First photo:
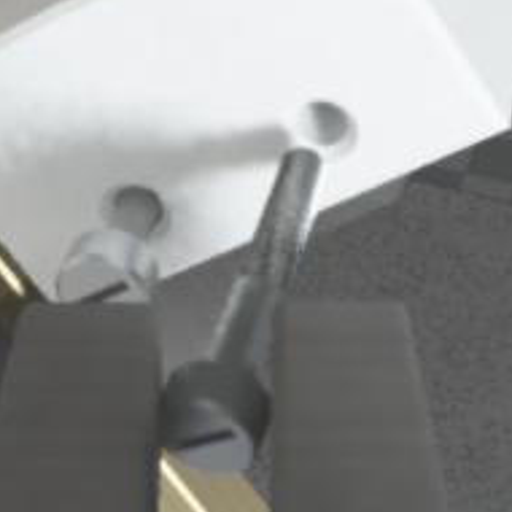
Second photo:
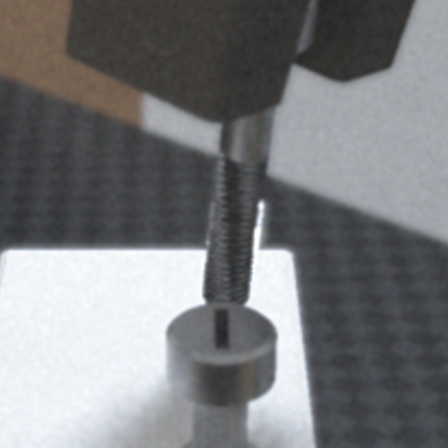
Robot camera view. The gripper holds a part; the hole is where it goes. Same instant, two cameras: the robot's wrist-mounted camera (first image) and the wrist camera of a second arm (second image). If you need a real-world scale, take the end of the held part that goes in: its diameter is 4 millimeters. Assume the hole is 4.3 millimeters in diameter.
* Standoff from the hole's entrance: 3.1 mm
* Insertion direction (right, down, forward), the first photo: [0.17, -0.50, 0.85]
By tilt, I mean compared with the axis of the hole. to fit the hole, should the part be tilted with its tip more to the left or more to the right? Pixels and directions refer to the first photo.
left
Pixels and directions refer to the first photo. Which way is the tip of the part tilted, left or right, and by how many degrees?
Right, 3 degrees
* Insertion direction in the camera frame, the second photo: [0.00, 0.86, 0.52]
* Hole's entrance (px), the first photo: [319, 130]
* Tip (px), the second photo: [225, 296]
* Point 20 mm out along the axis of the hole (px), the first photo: [274, 283]
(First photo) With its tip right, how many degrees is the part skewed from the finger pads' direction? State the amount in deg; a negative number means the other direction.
15
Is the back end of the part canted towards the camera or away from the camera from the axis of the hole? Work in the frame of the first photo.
Away
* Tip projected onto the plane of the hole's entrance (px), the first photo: [313, 141]
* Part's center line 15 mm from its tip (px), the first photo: [255, 301]
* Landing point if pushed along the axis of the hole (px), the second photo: [224, 330]
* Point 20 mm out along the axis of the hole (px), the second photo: [218, 95]
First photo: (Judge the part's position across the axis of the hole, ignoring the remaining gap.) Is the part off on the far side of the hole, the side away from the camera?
Yes
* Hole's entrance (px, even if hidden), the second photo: [216, 323]
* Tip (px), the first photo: [306, 163]
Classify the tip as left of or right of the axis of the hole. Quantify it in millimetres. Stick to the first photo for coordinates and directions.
0.2 mm left
